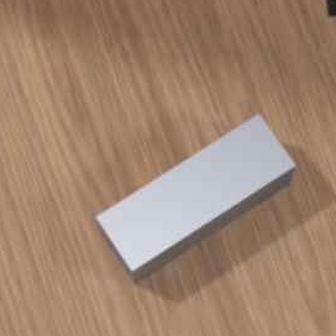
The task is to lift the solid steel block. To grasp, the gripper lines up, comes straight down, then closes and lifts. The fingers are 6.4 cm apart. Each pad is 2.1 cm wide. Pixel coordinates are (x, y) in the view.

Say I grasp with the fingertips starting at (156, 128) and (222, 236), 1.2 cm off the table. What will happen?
It's held firmly, and lifts cleanly.
